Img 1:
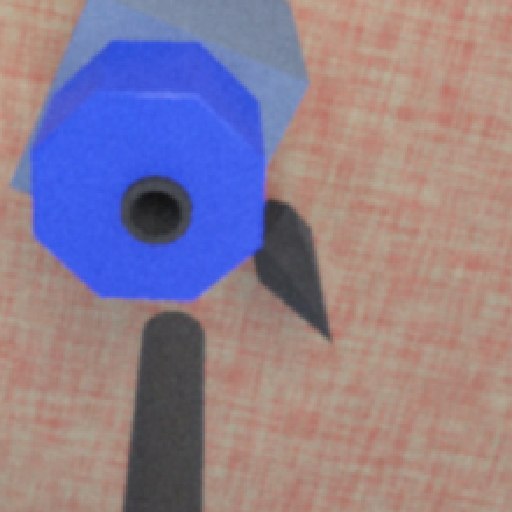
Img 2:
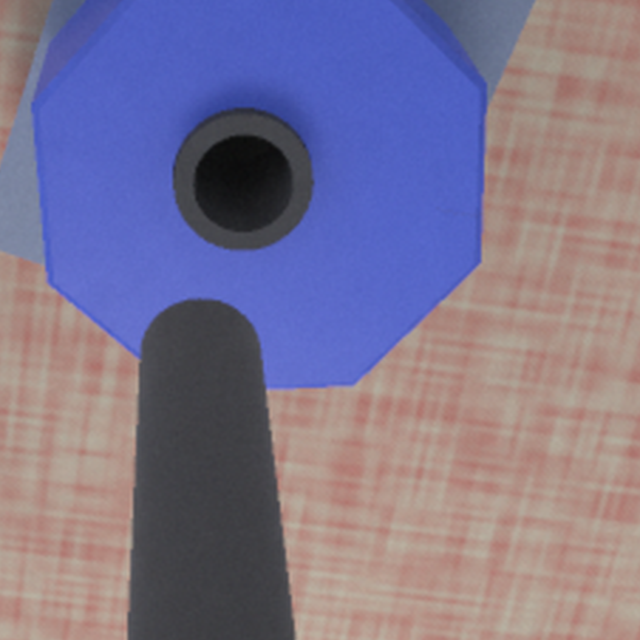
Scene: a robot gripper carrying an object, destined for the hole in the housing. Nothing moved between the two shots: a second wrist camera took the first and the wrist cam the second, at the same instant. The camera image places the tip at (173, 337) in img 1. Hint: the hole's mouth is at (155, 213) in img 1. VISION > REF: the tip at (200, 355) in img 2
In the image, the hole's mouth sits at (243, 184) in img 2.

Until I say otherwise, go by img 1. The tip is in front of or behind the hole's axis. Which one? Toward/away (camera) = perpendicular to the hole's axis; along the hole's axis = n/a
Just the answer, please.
In front
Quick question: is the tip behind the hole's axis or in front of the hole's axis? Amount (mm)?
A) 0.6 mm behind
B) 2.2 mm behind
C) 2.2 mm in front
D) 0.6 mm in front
C
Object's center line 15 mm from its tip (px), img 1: (169, 410)
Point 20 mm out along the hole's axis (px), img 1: (148, 276)
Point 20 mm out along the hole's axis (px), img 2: (251, 252)
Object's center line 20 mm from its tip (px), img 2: (205, 470)
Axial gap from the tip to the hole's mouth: 38.1 mm
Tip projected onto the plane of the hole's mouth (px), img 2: (195, 205)
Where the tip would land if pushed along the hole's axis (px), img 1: (181, 205)
